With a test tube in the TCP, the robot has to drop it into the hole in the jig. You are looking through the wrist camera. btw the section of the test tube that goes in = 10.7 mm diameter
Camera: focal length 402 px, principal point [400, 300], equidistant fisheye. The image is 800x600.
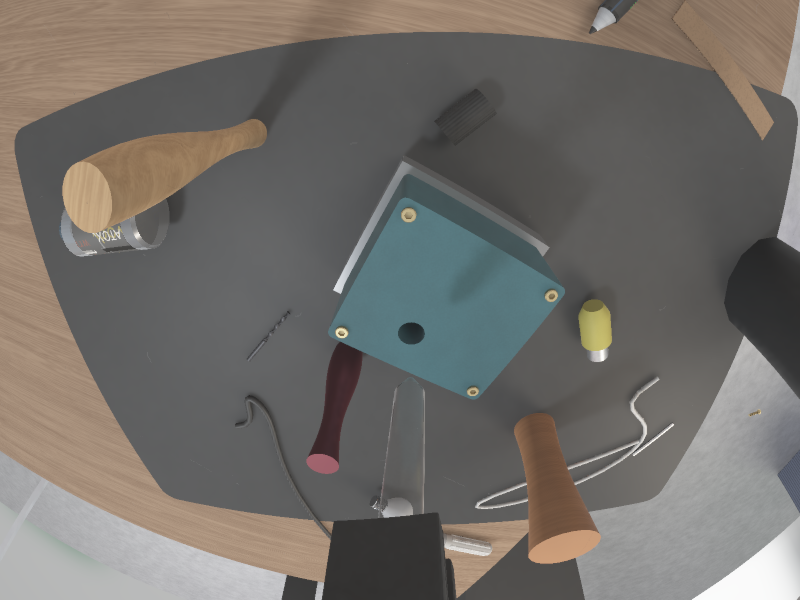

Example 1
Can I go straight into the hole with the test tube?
Not yet. Tilt the test tube's rear end 9° away from the camera, pivoting on its tip. Then push it straight in.
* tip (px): [410, 380]
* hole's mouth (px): [411, 333]
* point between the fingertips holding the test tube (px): [400, 549]
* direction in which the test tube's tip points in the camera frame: [0.06, -0.34, 0.94]
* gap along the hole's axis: 30.8 mm
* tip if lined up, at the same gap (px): [410, 380]
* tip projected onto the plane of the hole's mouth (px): [411, 333]
